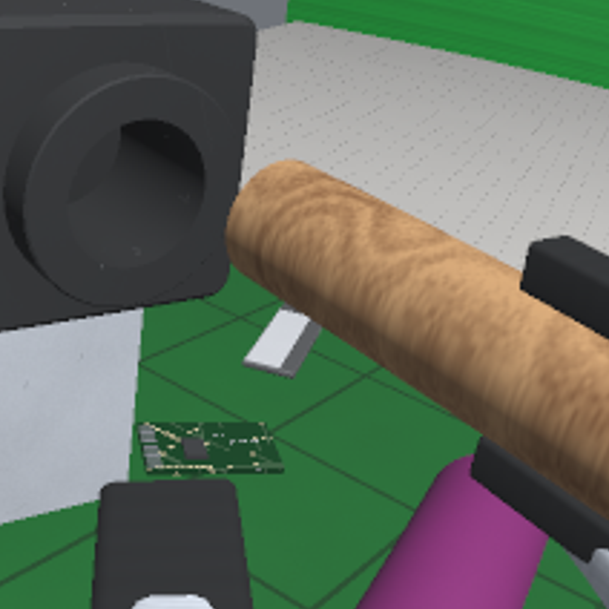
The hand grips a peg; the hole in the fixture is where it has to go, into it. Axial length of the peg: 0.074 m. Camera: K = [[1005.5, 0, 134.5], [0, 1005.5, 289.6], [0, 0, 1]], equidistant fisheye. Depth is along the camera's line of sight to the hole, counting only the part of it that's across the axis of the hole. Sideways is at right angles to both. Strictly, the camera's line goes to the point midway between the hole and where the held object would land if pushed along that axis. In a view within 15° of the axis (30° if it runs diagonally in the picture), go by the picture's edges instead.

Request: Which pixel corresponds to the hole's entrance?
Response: (139, 195)

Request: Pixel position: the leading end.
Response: (269, 215)

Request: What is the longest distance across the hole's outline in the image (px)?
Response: 157 px

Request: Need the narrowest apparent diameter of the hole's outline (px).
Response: 127 px

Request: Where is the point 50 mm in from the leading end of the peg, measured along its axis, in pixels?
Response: (536, 372)

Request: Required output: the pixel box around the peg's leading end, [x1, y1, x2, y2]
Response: [229, 168, 307, 262]

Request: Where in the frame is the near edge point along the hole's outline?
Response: (81, 161)

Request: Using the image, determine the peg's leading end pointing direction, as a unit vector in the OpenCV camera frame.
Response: [-0.51, -0.40, 0.76]

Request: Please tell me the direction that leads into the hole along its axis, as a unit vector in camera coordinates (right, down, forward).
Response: [-0.48, -0.40, 0.78]

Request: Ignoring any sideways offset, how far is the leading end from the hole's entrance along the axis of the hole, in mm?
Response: 13.4 mm

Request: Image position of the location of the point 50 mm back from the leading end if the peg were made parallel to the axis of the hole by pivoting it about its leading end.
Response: (527, 373)

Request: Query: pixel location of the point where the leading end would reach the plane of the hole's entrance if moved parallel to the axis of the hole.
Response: (219, 186)

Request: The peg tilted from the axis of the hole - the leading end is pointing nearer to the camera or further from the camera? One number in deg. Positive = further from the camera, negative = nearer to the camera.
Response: -2

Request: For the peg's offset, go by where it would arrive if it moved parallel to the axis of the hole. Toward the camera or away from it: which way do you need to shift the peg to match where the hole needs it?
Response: Toward

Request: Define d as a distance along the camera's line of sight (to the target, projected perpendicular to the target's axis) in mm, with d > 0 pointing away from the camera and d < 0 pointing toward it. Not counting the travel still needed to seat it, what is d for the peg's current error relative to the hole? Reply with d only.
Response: 12.0

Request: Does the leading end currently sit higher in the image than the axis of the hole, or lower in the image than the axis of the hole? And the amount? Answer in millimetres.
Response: higher, 7.6 mm

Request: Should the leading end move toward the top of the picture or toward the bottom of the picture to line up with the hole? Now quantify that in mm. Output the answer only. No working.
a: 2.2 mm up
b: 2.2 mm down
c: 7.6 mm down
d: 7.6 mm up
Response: c
